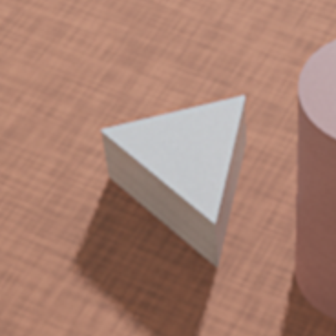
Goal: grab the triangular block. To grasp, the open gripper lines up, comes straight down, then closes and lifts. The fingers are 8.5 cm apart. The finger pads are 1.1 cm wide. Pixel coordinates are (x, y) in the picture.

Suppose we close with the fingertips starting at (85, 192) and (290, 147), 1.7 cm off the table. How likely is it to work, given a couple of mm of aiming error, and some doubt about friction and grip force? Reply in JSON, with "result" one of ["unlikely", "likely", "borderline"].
{"result": "borderline"}
